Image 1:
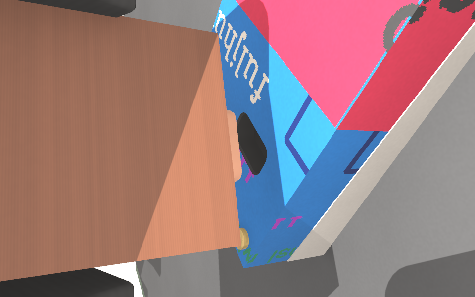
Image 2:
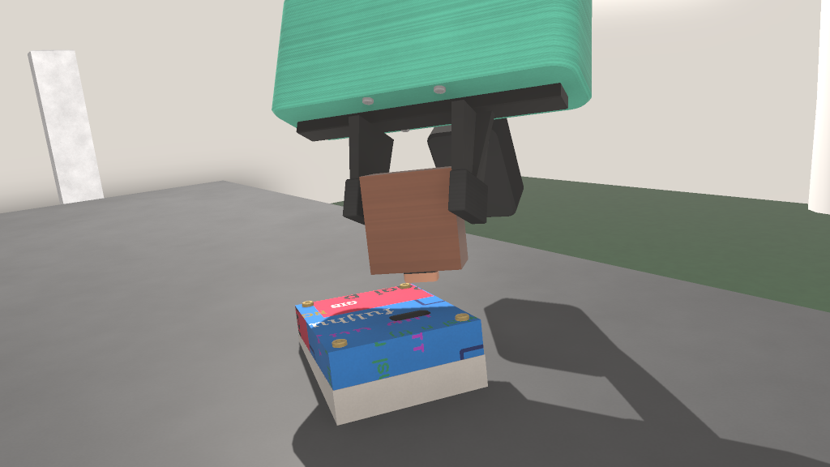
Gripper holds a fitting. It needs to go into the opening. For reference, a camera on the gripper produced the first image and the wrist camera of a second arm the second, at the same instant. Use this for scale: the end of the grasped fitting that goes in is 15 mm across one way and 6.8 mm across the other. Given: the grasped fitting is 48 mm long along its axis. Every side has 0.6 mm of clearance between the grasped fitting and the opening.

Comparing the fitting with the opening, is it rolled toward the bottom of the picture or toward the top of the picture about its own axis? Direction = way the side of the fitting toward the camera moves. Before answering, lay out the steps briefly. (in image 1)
Across its tip, its midline runs from [227, 114] to [235, 180]
Matched to the opening, that would run from [220, 124] to [243, 172]
So it's rolled about 33° toward the bottom of the picture
Answer: Down
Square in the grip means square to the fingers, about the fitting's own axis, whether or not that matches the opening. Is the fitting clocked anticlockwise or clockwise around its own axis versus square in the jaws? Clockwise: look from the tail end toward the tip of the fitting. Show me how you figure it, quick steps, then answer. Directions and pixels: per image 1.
Across its tip, its midline runs from [227, 114] to [235, 180]
Square in the fingers, that would run from [231, 113] to [231, 181]
So it's rolled about 14° anticlockwise
Answer: Anticlockwise
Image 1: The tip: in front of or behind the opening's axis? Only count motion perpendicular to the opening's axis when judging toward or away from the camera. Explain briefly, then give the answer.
Image 1: tip at [231, 147], opening at [249, 142]
Image 2: tip at [422, 280], opening at [409, 315]
Let g be the gap along the axis, d the offset away from image 1's camera, and s the offset downward in image 1
s ≈ 1.0 mm
In image 1 it looks 3.7 mm out along the axis: 0.85 g + 0.52 d = 3.7
In image 2 it looks 14.4 mm out along the axis: 0.96 g - 0.24 d - 0.13 s = 14.4
Solving: g = 12.0 mm, d = -12.5 mm
Answer: In front
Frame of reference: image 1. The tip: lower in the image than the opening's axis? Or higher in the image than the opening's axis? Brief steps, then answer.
Tip at [231, 147], opening at [249, 142]
Gap along the axis ≈ 11.9 mm
Pushed straight in, it lands at [277, 147]
Its miss has a component of 4.3 px toward the bottom of the picture
Scale that way ≈ 4.16 px/mm
Offset = 4.3 / 4.16 = 1.0 mm
Answer: Lower
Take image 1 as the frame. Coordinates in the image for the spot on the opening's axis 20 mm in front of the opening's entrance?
[174, 141]
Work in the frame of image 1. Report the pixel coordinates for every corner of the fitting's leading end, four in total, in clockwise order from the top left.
[221, 119], [234, 109], [242, 178], [227, 183]
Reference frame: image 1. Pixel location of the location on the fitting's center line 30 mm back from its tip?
[76, 146]
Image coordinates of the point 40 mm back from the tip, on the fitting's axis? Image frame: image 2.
[412, 189]
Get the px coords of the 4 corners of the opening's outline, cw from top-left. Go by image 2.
[388, 316], [424, 309], [431, 313], [394, 321]
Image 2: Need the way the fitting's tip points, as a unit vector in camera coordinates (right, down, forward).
[0.11, 0.98, 0.14]
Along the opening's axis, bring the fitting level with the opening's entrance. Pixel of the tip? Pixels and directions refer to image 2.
[424, 306]
